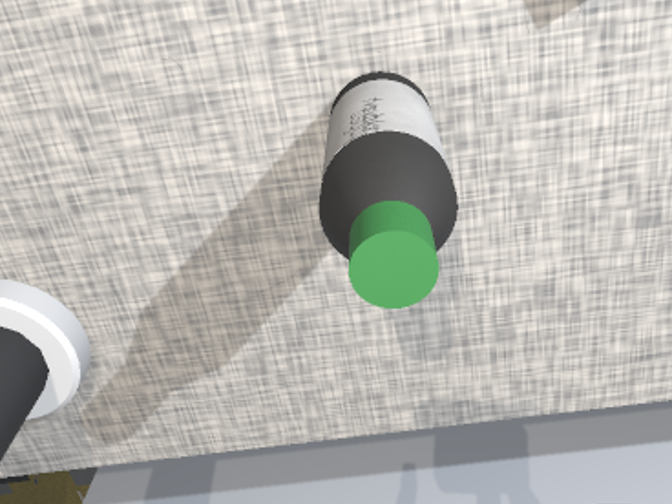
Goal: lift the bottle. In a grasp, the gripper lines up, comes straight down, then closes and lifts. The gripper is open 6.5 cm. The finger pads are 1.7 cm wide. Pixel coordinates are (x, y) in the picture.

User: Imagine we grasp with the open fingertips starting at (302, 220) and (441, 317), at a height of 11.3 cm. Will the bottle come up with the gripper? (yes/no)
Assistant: no
